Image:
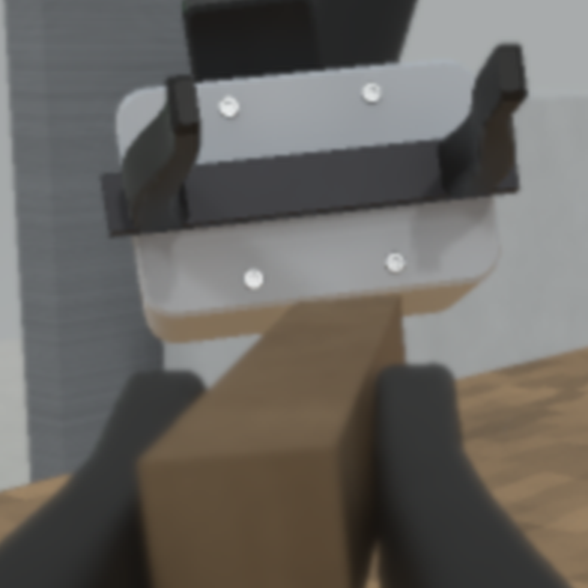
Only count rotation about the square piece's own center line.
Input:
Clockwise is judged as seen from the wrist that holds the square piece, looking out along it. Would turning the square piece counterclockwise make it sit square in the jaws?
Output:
No
